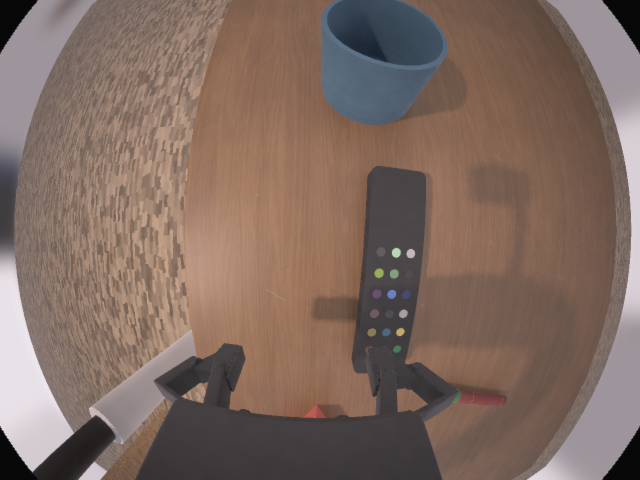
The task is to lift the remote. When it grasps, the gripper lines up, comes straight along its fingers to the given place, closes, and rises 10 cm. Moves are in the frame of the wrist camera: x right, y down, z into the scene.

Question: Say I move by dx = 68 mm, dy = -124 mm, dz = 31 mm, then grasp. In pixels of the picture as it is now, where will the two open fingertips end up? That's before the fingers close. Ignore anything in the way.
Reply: (356, 153) and (446, 160)

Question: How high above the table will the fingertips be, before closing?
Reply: 33 mm

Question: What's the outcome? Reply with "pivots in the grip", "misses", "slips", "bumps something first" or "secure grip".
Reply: misses

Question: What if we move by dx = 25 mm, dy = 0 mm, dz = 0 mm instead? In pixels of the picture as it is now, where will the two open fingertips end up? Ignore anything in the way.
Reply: (287, 355) and (408, 351)

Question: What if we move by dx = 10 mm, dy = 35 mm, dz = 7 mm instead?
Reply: (268, 392) and (375, 392)

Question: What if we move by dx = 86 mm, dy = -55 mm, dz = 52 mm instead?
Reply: (375, 252) and (454, 251)

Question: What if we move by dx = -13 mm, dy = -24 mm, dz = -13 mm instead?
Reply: (208, 319) and (347, 326)

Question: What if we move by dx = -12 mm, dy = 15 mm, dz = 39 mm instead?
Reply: (246, 345) and (339, 348)

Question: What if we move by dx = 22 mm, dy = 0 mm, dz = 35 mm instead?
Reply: (289, 332) and (387, 330)

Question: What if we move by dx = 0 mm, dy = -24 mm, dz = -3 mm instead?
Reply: (238, 315) and (370, 317)
